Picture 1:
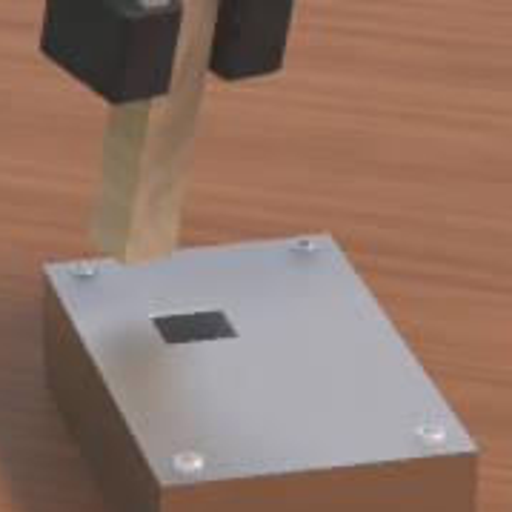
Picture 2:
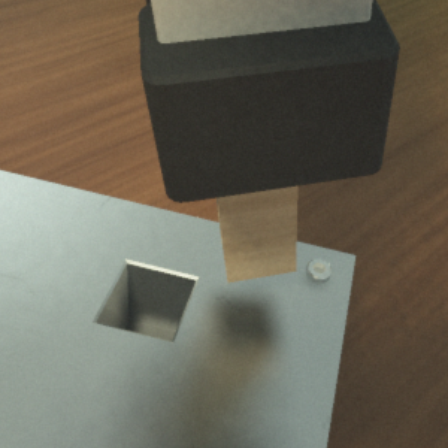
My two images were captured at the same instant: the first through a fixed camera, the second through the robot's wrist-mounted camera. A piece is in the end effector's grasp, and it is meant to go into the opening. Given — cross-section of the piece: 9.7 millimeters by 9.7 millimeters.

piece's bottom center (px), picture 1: (130, 248)
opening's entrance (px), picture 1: (194, 325)
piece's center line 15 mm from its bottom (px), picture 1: (145, 163)
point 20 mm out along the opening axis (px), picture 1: (195, 206)
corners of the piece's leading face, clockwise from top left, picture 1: (91, 241), (137, 231), (169, 256), (123, 266)
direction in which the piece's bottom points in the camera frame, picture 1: [-0.05, 0.81, 0.58]
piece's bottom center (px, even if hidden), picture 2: (257, 250)
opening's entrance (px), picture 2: (148, 298)
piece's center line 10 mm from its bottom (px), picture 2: (254, 208)
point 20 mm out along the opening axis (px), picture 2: (147, 202)
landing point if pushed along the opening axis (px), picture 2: (251, 284)
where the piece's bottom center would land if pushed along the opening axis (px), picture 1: (130, 294)
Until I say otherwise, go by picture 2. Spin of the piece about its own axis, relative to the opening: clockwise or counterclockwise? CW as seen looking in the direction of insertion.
counterclockwise
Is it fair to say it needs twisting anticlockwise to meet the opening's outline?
No
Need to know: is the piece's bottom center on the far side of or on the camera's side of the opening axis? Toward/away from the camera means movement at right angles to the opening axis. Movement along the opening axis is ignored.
far side
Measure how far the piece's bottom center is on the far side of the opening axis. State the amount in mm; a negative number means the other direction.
3.3
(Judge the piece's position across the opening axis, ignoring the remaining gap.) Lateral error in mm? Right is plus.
15.2 mm
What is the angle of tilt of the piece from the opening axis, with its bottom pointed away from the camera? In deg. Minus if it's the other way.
6
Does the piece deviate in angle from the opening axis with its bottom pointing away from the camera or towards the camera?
away
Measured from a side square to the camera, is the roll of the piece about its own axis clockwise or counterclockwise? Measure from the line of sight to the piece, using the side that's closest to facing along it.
counterclockwise
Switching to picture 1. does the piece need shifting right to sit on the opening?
yes
